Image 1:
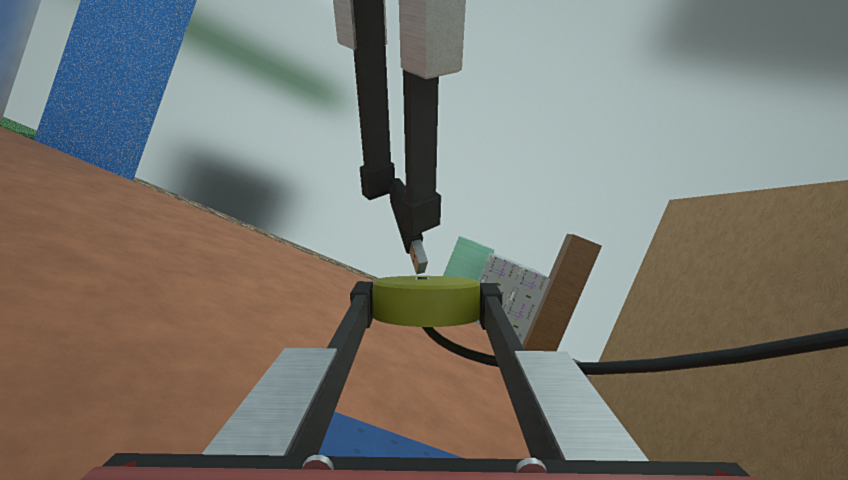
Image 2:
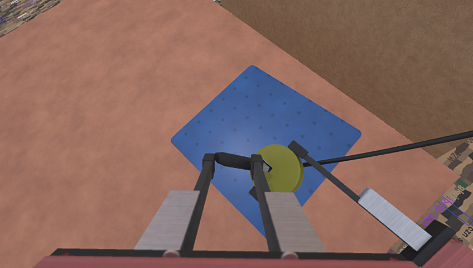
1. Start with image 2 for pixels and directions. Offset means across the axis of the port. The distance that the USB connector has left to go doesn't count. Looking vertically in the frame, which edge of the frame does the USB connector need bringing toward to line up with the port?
The top edge

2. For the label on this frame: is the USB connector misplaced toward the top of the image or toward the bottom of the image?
Bottom

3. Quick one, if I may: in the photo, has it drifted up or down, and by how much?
Down, 0.9 mm

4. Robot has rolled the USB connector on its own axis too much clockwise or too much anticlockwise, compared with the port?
anticlockwise

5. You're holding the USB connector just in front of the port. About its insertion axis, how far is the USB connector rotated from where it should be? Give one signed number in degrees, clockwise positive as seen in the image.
-11.8°

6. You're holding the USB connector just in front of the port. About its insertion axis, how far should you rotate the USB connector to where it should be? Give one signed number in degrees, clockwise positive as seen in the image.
+11.8°

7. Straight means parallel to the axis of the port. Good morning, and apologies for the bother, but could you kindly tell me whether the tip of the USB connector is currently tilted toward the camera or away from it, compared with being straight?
Toward

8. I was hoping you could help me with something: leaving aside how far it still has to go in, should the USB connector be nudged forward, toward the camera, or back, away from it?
back

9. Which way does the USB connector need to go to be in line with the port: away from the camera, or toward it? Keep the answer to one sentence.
It needs to go away from the camera.

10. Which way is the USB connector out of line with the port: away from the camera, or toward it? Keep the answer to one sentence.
It is out of line toward the camera.
